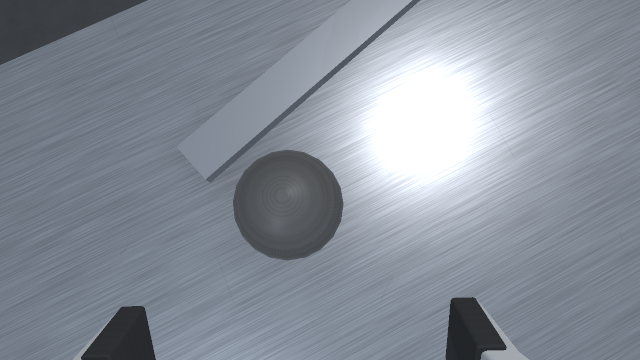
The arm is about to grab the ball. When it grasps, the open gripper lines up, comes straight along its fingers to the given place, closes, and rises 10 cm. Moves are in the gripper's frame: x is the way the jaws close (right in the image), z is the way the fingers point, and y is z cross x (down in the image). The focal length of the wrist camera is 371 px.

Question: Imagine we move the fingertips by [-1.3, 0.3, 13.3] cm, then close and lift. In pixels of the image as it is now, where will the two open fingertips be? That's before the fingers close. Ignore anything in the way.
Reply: [218, 202] and [364, 197]

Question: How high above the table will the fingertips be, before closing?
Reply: 3.3 cm

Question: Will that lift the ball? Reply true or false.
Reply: true

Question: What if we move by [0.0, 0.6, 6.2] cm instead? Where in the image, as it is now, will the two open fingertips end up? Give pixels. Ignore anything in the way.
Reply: [207, 257] and [405, 252]

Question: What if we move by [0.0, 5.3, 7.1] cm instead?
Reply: [222, 324] and [399, 319]

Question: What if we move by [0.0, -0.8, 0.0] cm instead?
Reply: [147, 316] and [449, 308]

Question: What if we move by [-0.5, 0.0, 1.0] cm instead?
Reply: [148, 317] and [423, 310]
